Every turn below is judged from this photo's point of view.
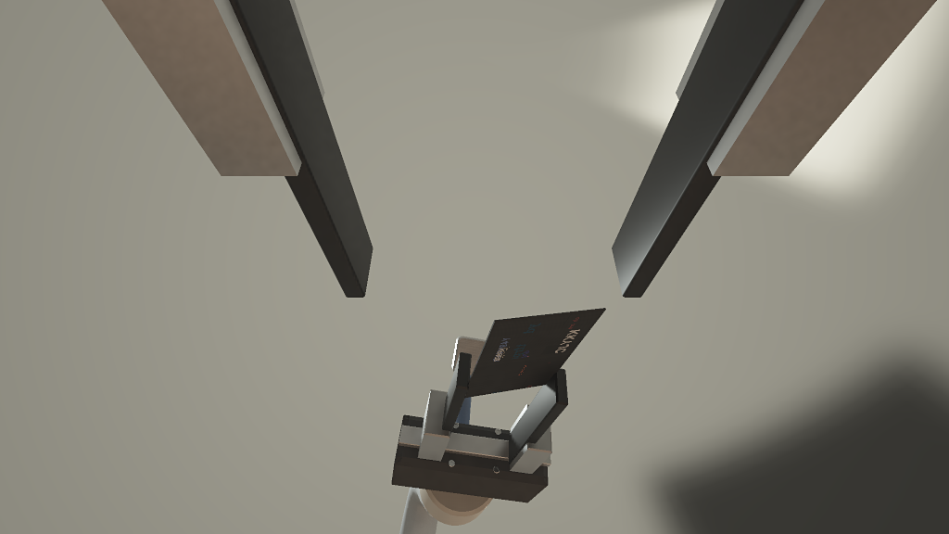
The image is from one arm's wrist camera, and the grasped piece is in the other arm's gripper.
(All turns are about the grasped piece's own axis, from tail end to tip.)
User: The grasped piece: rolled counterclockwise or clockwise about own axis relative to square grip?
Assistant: counterclockwise

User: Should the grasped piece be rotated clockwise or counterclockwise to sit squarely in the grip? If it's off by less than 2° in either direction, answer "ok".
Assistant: clockwise
